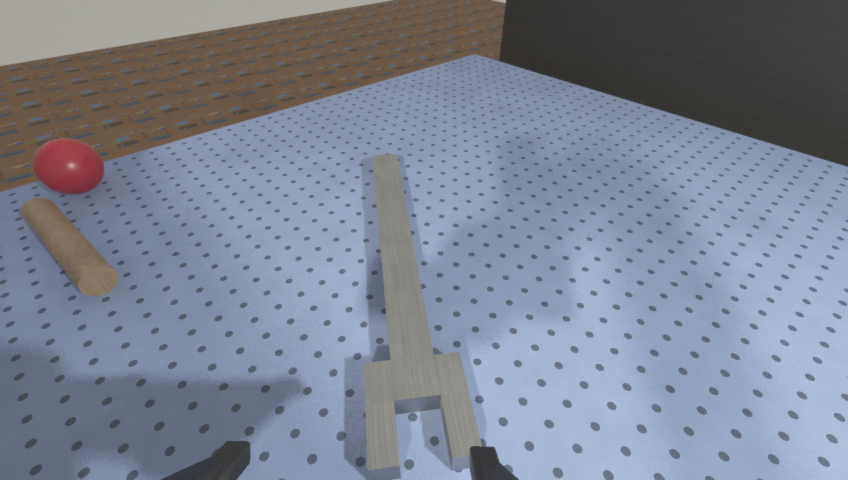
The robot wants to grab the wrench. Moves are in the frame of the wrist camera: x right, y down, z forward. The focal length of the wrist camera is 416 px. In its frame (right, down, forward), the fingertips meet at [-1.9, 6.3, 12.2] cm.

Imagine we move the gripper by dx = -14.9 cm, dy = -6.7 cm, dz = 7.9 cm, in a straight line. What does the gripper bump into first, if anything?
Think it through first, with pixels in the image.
Path of the gripper's tip: [359, 454] to [77, 231]
Height above the table: 8.4 cm to 8.4 cm
Nothing is in the way.
Answer: Nothing
